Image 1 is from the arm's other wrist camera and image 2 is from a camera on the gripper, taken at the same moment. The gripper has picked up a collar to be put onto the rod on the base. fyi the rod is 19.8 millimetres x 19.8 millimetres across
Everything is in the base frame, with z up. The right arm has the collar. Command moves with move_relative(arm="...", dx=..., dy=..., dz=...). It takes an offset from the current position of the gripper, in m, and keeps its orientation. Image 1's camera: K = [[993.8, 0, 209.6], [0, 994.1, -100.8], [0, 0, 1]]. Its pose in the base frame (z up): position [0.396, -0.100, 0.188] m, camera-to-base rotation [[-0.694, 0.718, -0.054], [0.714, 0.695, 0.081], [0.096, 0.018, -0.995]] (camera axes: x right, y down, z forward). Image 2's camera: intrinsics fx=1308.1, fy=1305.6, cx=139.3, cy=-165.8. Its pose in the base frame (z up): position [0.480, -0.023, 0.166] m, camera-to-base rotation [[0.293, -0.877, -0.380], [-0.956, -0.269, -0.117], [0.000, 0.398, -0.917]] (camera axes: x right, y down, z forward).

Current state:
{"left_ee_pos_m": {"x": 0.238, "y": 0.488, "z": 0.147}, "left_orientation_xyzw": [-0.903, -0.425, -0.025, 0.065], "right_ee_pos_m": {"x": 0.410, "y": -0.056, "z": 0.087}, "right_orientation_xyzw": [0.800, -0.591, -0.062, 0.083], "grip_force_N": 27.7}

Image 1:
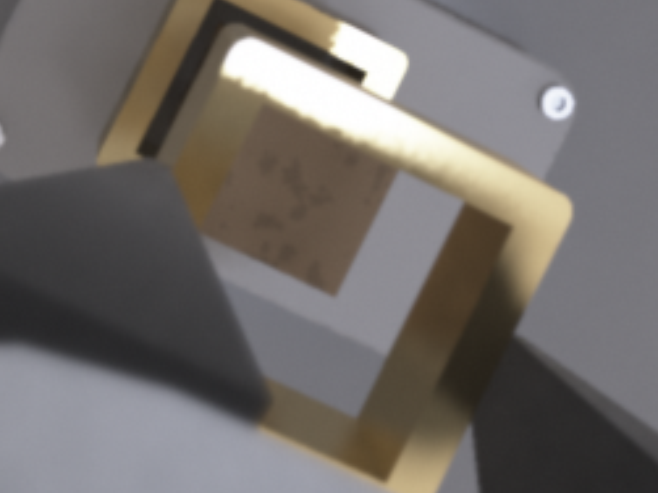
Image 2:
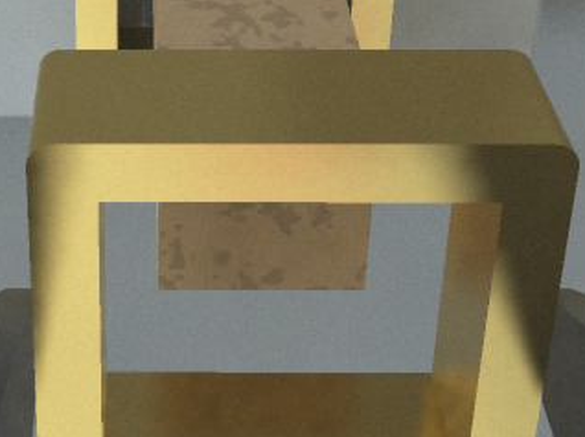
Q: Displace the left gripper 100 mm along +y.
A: move_relative(arm="left", dx=0.000, dy=0.100, dz=0.000)
